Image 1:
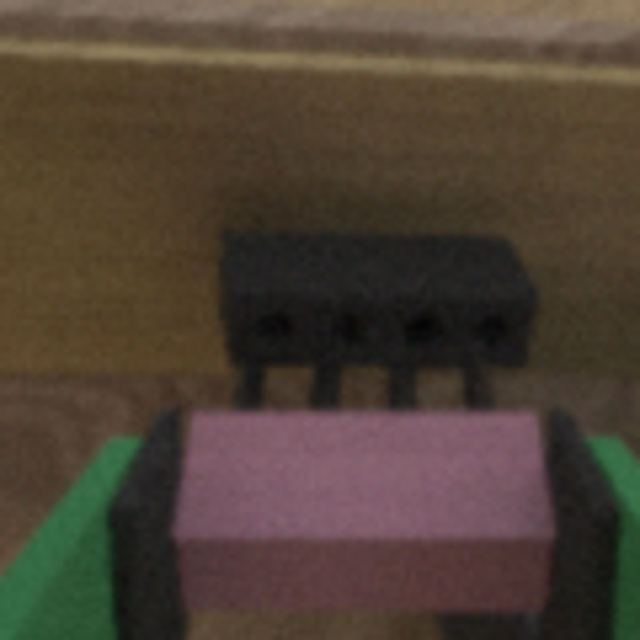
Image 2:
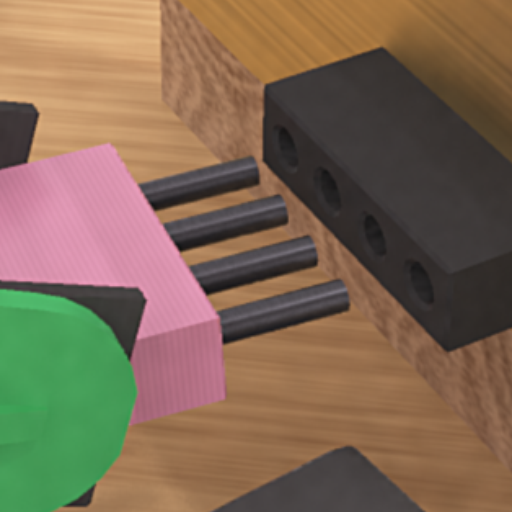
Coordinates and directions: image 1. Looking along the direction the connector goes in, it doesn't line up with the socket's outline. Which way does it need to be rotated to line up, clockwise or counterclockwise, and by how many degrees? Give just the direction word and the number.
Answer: clockwise 7

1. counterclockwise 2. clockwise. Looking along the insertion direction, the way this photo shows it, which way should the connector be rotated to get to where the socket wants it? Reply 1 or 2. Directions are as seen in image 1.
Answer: 2

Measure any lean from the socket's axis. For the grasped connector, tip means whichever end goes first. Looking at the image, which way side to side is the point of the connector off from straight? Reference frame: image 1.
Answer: Right

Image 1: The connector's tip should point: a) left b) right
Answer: a

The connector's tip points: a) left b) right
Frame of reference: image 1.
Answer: b

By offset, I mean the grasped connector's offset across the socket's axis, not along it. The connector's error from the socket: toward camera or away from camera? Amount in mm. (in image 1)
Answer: Away from camera, 1 mm.

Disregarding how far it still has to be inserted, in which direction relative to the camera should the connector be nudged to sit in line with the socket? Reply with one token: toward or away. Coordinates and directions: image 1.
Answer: toward

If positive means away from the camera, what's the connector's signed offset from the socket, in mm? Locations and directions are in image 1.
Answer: +1 mm

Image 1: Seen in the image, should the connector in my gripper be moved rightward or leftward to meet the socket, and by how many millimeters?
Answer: Rightward, 4 mm

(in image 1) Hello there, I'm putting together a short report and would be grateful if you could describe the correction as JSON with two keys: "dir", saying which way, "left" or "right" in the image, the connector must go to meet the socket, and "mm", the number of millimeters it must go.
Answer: {"dir": "right", "mm": 4}
